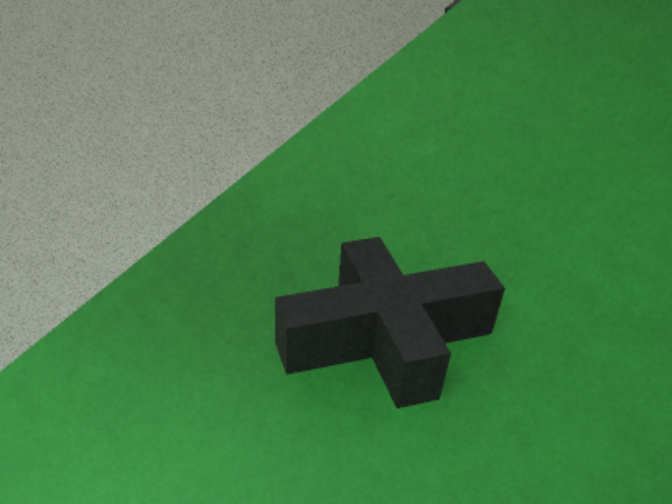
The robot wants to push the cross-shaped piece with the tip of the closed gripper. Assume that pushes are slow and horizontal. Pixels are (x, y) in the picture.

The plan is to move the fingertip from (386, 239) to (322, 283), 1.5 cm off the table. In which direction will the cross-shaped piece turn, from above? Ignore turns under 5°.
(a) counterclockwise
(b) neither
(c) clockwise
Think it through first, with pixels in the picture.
In the picture, it goes mostly left.
The center of mass is at (387, 316).
The push's line passes above the center of mass.
Pushing left, above the center of mass, turns it counterclockwise.
Answer: a
